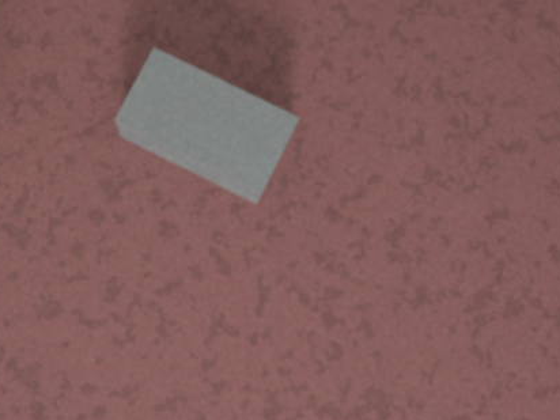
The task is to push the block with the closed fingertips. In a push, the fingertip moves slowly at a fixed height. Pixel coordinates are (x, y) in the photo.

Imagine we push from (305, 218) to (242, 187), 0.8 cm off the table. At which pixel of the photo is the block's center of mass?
(206, 127)

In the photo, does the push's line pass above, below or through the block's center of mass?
Below it

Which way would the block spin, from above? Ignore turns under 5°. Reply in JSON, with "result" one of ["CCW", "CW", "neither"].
{"result": "CW"}
